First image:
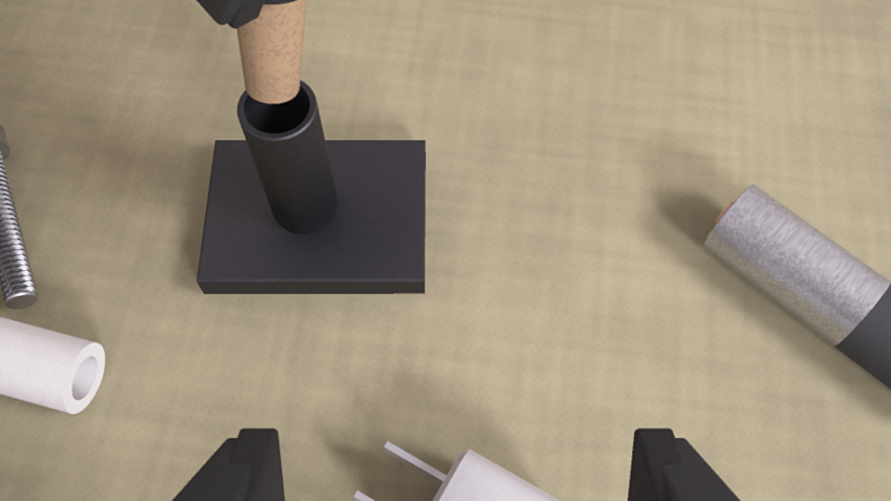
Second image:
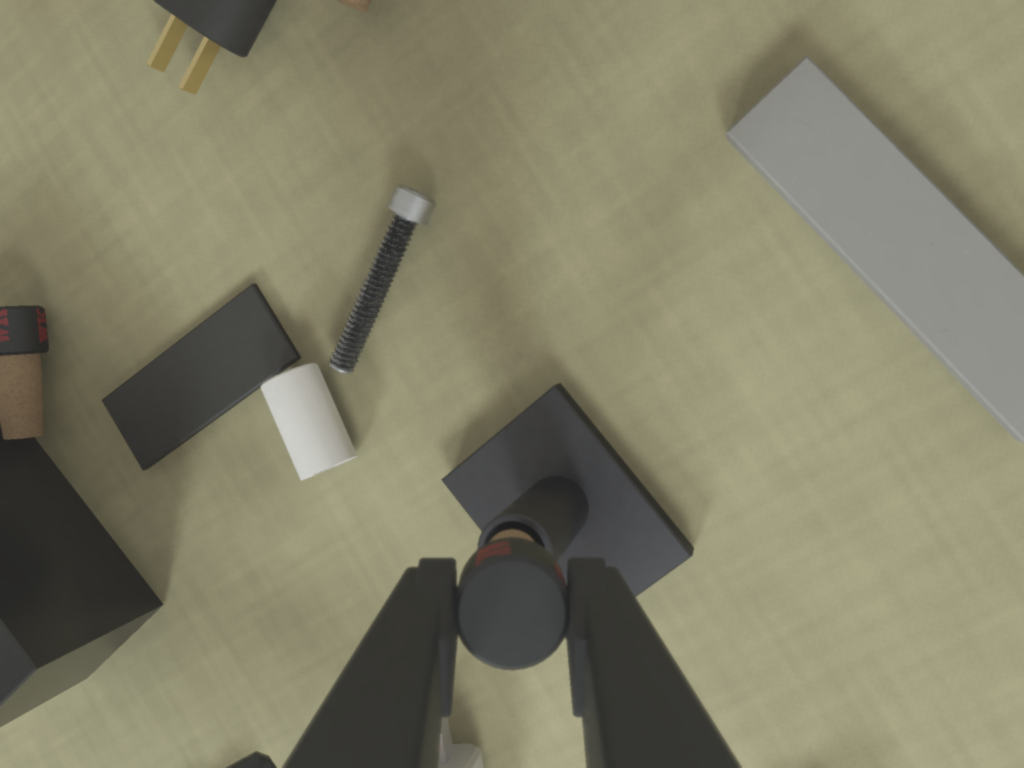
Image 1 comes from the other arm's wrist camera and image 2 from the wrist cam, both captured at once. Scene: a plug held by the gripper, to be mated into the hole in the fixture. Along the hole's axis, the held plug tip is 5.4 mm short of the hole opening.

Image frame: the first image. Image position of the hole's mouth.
(276, 106)

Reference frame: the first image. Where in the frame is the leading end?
(272, 86)

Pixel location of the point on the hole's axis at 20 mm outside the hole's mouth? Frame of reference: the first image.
(259, 46)

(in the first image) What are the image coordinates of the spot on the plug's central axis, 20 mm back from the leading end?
(269, 6)

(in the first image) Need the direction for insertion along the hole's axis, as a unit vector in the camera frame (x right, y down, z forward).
[-0.02, 0.44, 0.90]

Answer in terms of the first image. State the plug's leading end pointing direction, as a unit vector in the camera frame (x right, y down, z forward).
[-0.13, 0.64, 0.76]

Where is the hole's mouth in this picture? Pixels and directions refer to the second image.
(514, 553)

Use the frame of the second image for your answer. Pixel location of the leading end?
(512, 555)

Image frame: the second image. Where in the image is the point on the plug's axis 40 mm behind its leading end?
(512, 610)

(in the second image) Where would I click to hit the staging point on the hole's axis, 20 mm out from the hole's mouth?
(487, 581)

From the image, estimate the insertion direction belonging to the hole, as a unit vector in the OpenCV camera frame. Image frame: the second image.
[0.26, -0.09, 0.96]

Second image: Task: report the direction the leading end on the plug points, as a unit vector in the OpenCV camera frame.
[0.00, -0.03, 1.00]

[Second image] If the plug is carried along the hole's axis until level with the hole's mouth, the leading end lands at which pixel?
(518, 549)

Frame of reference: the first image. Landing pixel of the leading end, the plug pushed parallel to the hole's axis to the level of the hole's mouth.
(276, 101)

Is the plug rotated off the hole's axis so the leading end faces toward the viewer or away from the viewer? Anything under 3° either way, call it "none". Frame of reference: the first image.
Toward

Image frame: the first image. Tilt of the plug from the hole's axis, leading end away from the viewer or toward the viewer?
Toward

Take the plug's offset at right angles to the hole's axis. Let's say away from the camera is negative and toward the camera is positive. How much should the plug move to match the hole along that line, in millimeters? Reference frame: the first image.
+1 mm

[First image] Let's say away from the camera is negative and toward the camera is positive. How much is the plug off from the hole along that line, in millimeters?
-1 mm

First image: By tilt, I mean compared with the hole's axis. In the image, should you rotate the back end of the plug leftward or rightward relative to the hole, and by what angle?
Leftward, 11°

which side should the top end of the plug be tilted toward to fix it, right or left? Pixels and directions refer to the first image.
left

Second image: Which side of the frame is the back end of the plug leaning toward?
Right

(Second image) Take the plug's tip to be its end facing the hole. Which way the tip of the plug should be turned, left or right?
It should be turned to the right.

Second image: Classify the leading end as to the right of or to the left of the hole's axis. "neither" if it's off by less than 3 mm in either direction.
neither
